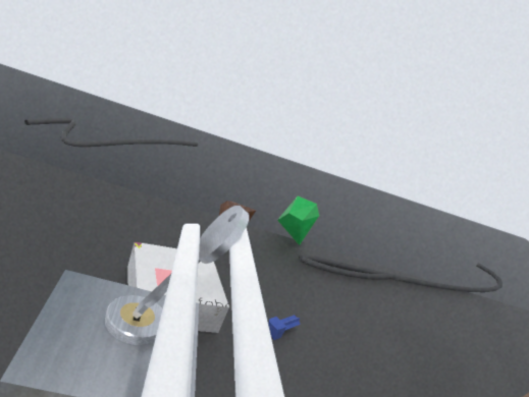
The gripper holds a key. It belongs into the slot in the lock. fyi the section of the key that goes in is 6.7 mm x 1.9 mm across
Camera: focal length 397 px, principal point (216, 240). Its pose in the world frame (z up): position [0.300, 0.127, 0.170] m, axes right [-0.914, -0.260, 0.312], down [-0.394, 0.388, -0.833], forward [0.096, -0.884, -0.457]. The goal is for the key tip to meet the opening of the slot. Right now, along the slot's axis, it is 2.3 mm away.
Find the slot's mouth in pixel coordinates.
(137, 314)

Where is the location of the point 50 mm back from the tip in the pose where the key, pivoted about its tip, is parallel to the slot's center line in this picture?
(171, 189)

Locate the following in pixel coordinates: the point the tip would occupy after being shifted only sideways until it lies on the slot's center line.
(139, 309)

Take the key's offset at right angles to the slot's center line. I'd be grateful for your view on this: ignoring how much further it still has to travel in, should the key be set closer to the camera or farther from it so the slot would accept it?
farther

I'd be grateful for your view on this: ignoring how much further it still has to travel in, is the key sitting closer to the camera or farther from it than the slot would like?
closer

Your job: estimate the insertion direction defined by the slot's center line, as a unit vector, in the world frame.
[0.00, 0.00, -1.00]

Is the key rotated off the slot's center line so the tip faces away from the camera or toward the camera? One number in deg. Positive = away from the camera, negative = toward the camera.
-7

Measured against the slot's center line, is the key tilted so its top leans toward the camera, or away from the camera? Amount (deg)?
Away, 7°

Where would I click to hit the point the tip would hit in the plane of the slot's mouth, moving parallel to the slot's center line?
(133, 320)

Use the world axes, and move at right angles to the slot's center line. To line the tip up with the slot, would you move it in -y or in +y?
-y

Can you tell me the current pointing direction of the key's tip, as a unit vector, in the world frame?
[0.41, 0.22, -0.89]

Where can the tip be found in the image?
(135, 315)

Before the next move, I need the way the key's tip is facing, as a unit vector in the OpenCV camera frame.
[-0.71, 0.66, 0.25]

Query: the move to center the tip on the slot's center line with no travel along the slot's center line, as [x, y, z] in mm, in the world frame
[0.1, -3.6, 0.0]

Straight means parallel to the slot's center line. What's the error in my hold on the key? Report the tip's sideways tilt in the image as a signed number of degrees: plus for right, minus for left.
-27°

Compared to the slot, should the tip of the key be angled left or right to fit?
Right.

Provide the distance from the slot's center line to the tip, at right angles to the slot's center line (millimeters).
3.6 mm
